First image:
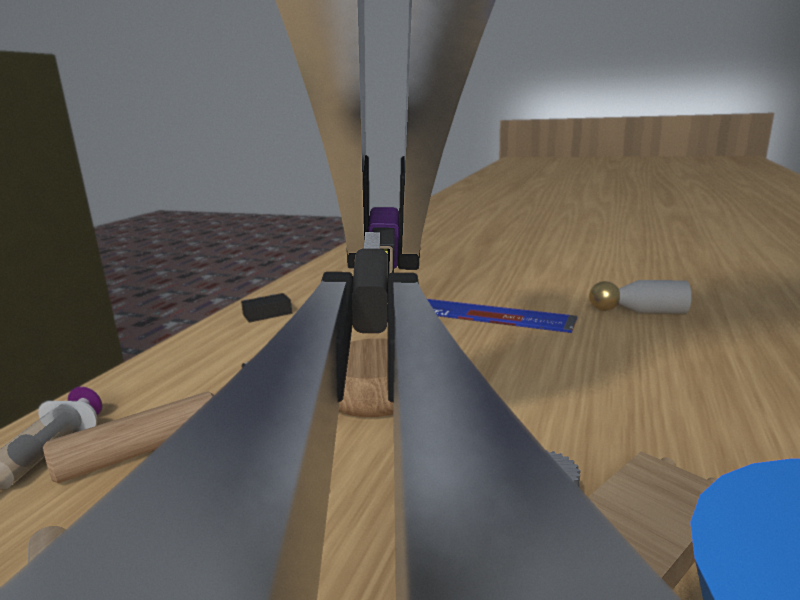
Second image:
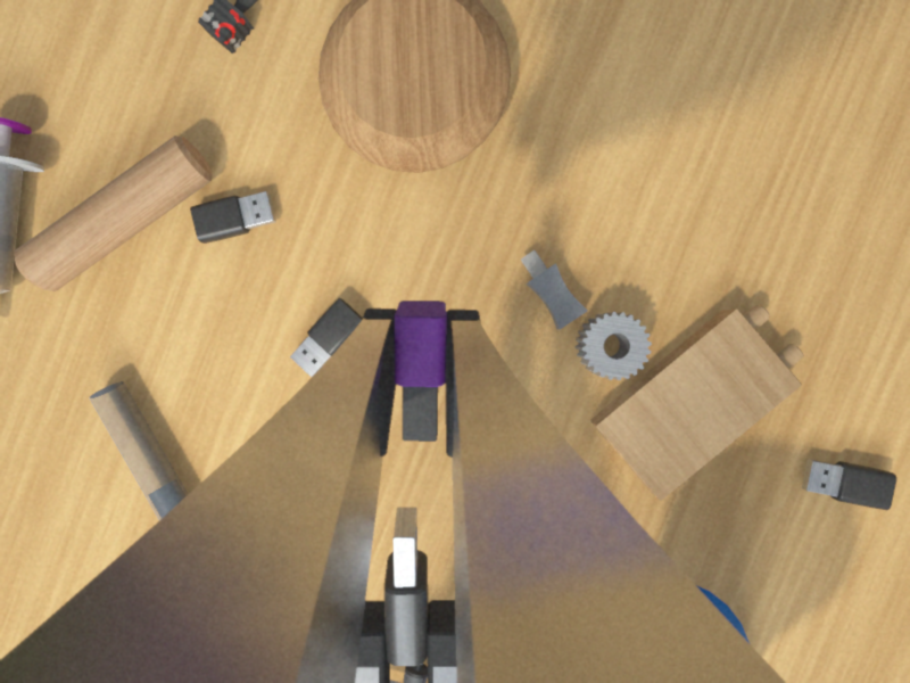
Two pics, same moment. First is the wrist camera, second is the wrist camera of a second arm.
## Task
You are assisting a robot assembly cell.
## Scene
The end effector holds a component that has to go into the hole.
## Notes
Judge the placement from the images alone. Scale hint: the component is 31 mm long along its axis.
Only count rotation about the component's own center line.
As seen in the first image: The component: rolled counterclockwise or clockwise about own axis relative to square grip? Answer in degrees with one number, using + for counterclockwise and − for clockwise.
0
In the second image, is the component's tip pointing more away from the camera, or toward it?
Toward
